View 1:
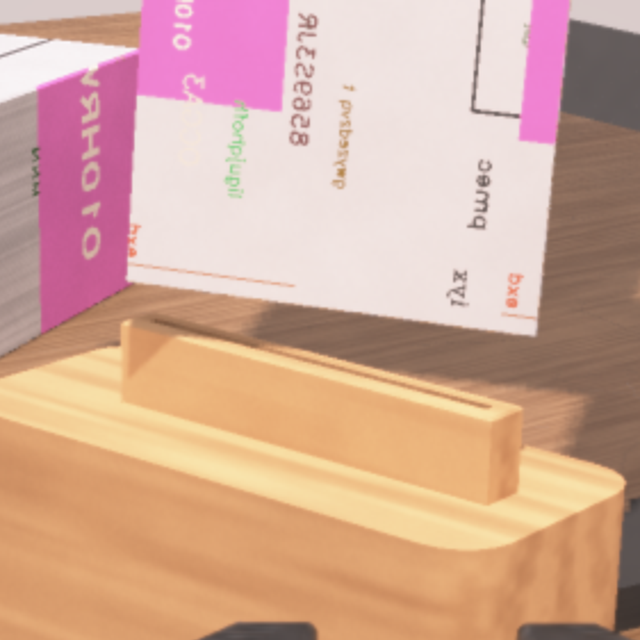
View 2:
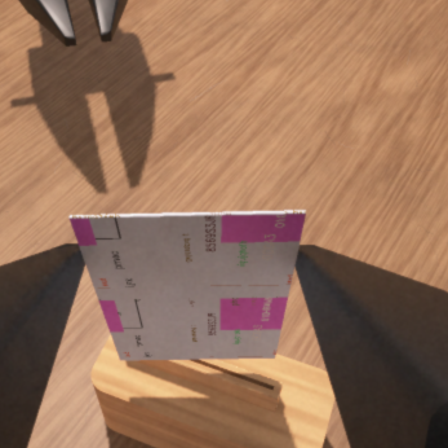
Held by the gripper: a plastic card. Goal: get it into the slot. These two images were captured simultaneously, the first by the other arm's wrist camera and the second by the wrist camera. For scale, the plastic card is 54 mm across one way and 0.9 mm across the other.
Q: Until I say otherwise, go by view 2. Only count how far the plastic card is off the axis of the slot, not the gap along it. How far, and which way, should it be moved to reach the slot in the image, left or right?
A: 1.1 mm right
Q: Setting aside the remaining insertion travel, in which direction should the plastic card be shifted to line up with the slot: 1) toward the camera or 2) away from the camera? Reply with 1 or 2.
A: 2
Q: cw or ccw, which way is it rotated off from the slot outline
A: ccw
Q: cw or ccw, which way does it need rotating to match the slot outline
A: cw
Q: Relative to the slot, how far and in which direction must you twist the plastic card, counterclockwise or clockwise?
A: Twist it 22° clockwise.
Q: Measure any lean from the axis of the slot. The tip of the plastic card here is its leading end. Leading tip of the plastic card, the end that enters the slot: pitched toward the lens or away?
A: Away
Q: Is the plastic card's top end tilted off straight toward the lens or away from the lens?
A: Toward the lens, 5 degrees.
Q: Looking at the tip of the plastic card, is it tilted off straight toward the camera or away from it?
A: Away
